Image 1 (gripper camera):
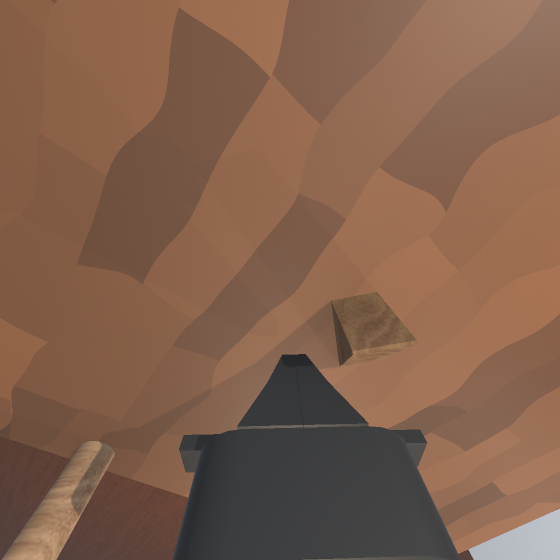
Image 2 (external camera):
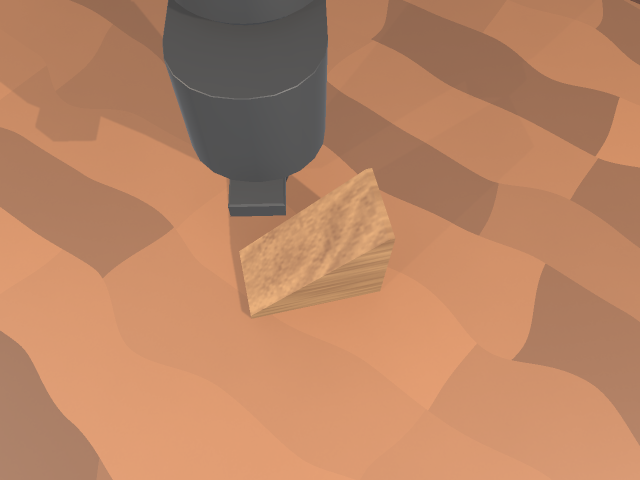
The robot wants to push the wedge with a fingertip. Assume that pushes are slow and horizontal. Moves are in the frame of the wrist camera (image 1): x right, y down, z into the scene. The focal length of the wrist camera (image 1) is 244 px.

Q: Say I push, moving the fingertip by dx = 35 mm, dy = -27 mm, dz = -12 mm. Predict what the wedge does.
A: It slides, and turns clockwise by about 30° (seen from above).
